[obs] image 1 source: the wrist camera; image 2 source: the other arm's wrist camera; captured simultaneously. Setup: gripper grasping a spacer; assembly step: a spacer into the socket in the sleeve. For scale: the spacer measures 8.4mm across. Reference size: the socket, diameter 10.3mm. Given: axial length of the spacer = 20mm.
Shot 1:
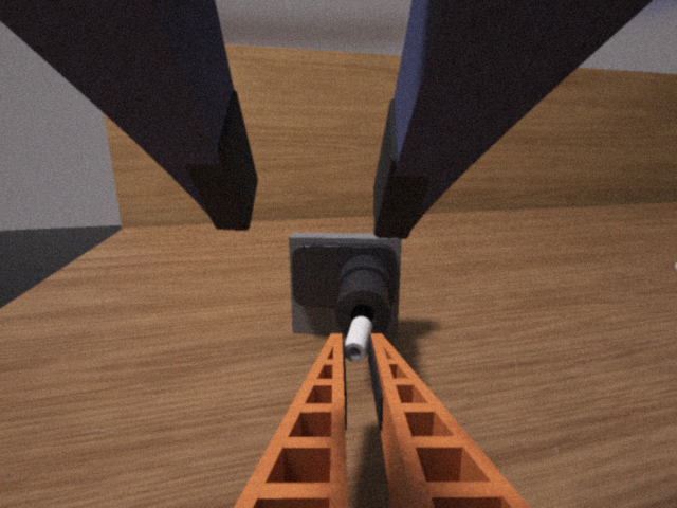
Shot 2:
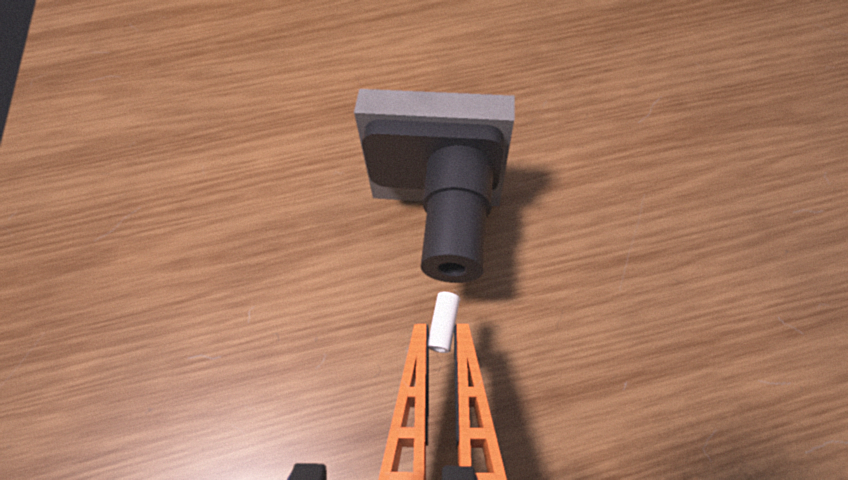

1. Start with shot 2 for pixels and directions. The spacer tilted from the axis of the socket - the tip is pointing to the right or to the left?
Right
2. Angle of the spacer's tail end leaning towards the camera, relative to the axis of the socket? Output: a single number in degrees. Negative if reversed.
-2.1
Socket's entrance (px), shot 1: (362, 316)
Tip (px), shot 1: (361, 326)
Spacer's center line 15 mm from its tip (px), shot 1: (356, 345)
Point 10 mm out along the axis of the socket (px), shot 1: (362, 326)
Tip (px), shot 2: (448, 296)
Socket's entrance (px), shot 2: (451, 269)
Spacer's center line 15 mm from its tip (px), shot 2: (441, 335)
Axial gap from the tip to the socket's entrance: 11.8 mm
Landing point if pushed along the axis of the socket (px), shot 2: (451, 268)
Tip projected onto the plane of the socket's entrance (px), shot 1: (362, 314)
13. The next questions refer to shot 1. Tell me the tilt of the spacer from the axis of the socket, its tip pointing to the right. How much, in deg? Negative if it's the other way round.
+6.2
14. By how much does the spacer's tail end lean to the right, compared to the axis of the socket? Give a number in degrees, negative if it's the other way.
-6.2
